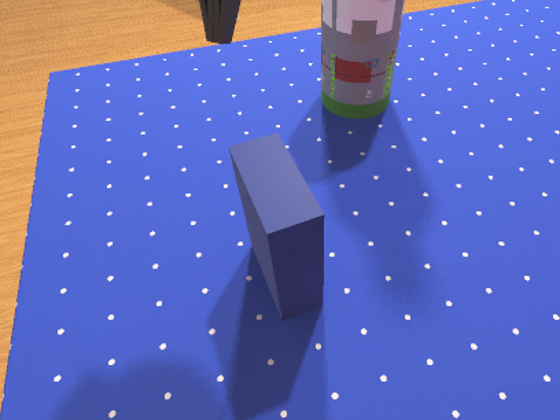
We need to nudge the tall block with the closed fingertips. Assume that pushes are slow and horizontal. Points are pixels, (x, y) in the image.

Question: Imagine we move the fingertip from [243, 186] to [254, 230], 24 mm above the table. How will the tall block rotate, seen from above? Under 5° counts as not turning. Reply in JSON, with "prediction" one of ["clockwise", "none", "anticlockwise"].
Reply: {"prediction": "anticlockwise"}
